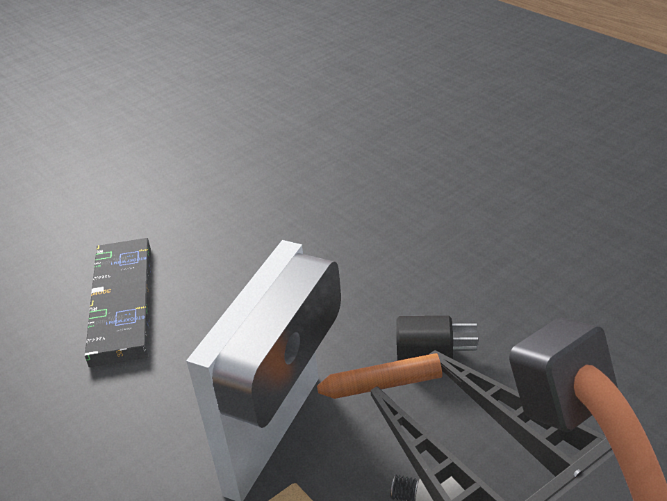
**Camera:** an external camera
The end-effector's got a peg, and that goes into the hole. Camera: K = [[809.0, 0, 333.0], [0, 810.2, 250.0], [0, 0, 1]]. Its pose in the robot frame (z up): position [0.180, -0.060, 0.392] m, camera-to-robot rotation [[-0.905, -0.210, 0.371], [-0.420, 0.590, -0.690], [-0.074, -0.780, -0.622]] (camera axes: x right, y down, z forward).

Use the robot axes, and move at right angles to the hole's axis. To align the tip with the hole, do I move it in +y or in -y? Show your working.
Move down in the image ≈ -16.9 mm, along [0.00, 0.78, -0.63]
Move away from the camera ≈ -27.3 mm, along [0.00, -0.63, -0.78]
y: -16.9 × 0.78 + -27.3 × -0.63 = 4.0 mm
=> +y

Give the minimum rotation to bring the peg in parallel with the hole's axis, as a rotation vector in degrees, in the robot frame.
[0, -2, -34]

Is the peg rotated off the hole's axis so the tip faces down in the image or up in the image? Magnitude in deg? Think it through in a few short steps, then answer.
Tip at (317, 389)
50 mm back along its center line: (407, 371)
If it were straight, that would be at (404, 415)
The difference has a component of 43.7 px up in the image
At about 1.9 px/mm, that's 43.7 / 1.9 = 23.0 mm
Its back end leans asin(23.0 / 50) = 27° that way, so its tip points down in the image
=> 27 deg down

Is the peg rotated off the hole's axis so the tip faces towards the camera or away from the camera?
towards

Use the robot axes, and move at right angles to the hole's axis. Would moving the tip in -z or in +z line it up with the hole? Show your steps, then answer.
Move down in the image ≈ -16.9 mm, along [0.00, 0.78, -0.63]
Move away from the camera ≈ -27.3 mm, along [0.00, -0.63, -0.78]
z: -16.9 × -0.63 + -27.3 × -0.78 = 31.9 mm
=> +z

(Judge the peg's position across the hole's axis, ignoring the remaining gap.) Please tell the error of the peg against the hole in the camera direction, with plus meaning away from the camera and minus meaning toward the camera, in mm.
+27.3 mm

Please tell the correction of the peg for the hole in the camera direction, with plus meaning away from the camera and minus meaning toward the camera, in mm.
-27.3 mm

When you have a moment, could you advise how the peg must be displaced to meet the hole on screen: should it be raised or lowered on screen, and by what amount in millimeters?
Raised, 16.9 mm

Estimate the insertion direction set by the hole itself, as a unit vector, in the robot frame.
[1.00, 0.00, 0.00]

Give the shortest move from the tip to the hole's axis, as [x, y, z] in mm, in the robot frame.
[0.0, 3.9, 31.9]

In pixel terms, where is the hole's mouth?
(292, 348)

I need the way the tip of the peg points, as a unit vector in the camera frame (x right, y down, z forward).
[-0.98, 0.19, -0.05]

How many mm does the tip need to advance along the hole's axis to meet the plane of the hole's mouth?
9.7 mm

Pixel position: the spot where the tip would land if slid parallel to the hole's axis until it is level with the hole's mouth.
(301, 384)

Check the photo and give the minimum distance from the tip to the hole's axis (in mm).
32.1
